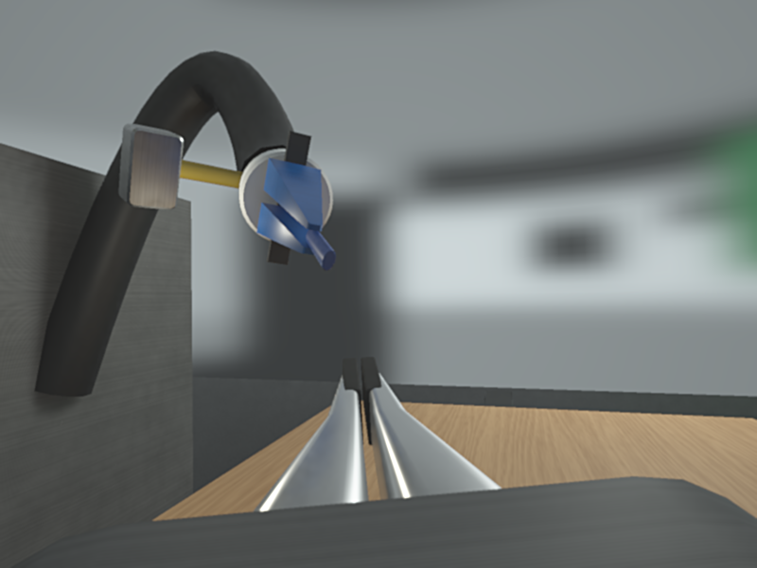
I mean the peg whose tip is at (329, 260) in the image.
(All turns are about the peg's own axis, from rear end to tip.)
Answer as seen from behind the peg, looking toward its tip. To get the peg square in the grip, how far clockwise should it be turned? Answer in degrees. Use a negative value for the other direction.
+7
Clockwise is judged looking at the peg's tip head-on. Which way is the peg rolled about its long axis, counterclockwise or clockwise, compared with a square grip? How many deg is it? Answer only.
7 degrees clockwise
